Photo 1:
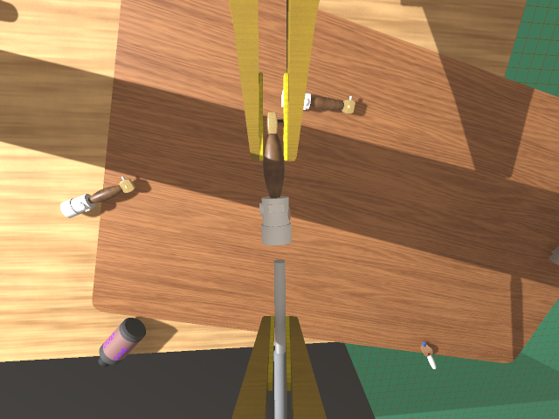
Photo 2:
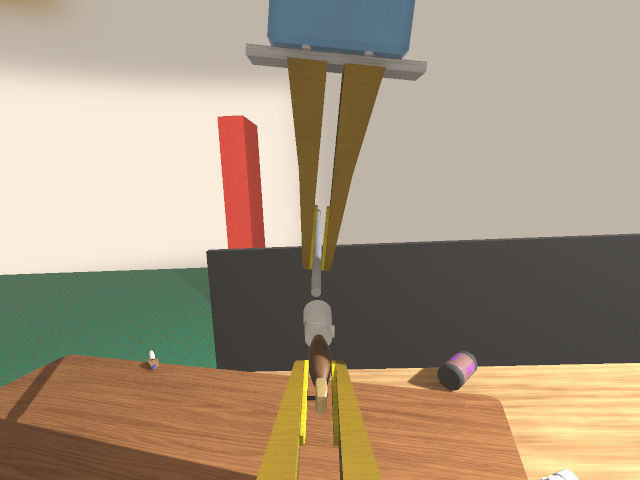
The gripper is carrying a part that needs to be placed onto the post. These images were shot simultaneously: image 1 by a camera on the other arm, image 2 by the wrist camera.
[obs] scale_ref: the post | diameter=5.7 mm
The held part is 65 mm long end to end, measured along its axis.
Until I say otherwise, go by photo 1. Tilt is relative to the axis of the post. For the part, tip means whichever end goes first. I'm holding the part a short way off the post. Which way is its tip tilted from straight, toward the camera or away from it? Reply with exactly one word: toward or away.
toward

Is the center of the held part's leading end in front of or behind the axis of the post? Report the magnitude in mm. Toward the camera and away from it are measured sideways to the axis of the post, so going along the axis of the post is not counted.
behind, 8 mm

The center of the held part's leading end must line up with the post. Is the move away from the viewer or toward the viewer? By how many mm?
toward, 8 mm

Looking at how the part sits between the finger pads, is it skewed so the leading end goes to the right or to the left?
right
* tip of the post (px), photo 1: [279, 261]
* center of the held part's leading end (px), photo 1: [276, 242]
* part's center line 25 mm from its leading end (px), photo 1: [274, 194]
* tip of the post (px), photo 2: [316, 292]
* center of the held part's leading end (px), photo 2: [317, 311]
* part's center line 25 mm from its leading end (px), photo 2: [318, 340]
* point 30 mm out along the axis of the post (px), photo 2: [315, 321]
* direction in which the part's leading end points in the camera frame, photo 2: [-0.03, -0.40, 0.91]
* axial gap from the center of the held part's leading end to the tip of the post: 8 mm
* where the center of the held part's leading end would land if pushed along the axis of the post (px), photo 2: [317, 304]
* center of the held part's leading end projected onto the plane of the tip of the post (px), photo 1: [277, 256]
